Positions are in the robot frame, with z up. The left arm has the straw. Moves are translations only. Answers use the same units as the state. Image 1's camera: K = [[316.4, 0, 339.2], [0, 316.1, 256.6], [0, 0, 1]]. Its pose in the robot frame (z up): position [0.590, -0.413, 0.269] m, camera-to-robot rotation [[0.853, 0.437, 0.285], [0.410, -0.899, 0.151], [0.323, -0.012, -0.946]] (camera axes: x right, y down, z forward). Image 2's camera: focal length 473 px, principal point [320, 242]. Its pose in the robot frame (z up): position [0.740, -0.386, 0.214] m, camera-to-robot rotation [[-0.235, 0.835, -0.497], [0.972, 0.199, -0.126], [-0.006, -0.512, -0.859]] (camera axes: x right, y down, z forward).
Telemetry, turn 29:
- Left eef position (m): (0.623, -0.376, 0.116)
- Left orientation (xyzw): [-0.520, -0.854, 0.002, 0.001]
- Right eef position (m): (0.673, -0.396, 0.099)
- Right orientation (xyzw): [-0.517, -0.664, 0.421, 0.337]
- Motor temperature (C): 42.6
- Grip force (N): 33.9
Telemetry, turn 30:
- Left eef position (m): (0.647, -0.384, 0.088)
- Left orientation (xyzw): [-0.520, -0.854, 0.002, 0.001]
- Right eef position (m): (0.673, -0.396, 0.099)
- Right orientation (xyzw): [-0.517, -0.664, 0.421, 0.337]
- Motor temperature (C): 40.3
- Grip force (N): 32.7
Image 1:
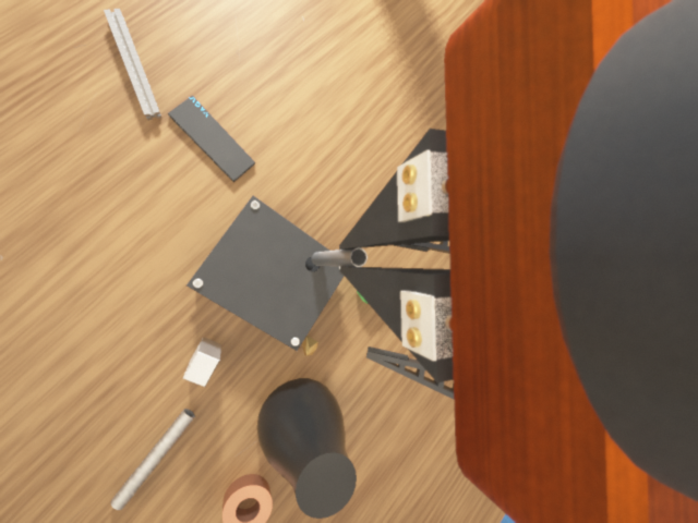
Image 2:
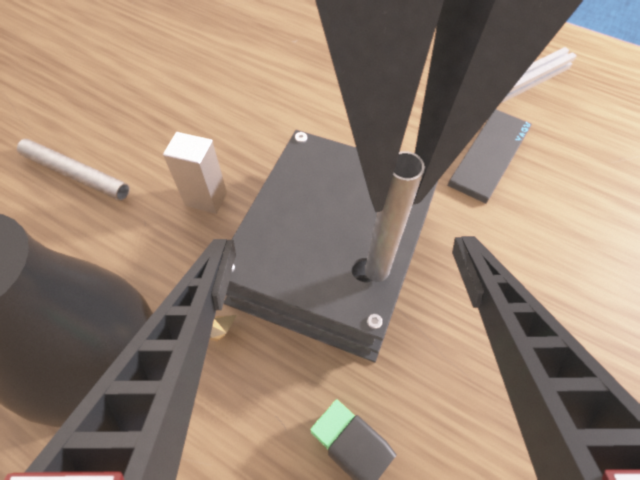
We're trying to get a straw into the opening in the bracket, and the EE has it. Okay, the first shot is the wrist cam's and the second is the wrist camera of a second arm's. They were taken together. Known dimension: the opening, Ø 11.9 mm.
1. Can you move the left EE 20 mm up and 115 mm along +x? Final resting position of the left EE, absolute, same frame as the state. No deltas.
(0.762, -0.384, 0.108)
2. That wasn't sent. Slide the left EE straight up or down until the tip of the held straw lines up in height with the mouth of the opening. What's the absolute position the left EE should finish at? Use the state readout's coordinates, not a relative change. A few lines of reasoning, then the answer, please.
Now at (0.647, -0.384, 0.088)
Move by (0.000, 0.000, -0.004)
x: 0.647 + 0.000 = 0.647
y: -0.384 + 0.000 = -0.384
z: 0.088 - 0.004 = 0.084
Final answer: (0.647, -0.384, 0.084)
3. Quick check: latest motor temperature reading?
40.3 C
